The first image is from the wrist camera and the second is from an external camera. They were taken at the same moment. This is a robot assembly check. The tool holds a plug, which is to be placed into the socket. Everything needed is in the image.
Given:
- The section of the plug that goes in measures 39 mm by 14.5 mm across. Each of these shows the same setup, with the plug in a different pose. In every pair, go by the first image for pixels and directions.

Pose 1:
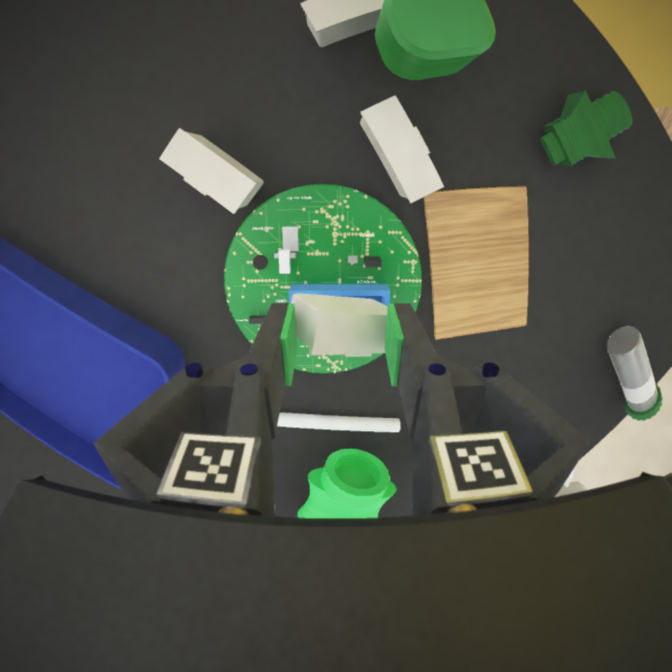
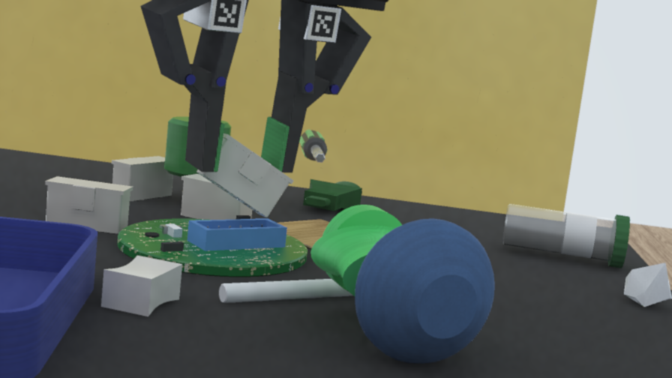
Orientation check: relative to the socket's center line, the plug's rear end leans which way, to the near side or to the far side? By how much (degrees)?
far side, 1°
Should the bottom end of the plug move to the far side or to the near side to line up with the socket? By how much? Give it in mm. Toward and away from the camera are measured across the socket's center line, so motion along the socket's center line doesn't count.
far side, 5 mm
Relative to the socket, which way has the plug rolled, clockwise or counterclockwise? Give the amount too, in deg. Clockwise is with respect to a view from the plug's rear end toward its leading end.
clockwise, 14°
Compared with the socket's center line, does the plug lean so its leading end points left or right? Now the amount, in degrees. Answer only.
left, 31°
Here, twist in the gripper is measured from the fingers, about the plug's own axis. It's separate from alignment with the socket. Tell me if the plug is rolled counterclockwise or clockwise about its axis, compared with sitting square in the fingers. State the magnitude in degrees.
clockwise, 15°
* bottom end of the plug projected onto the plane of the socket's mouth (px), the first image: (333, 301)

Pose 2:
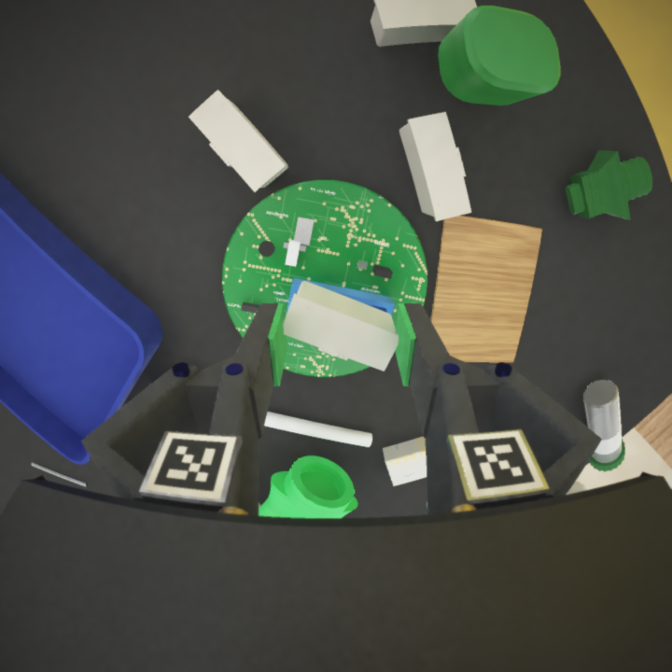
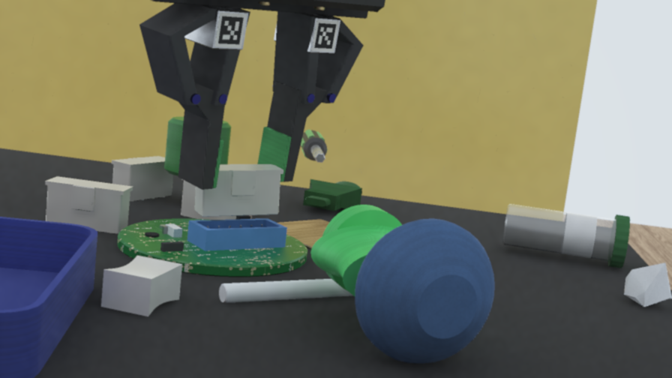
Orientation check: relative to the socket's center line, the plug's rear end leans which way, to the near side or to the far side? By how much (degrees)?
near side, 1°
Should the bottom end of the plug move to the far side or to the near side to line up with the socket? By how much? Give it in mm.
far side, 3 mm
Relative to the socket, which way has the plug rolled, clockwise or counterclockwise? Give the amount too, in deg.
clockwise, 10°
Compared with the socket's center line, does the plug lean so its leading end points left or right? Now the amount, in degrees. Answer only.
right, 3°
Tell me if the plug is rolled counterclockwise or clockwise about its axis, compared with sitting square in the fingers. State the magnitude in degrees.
clockwise, 22°
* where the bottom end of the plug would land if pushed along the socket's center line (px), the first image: (340, 308)
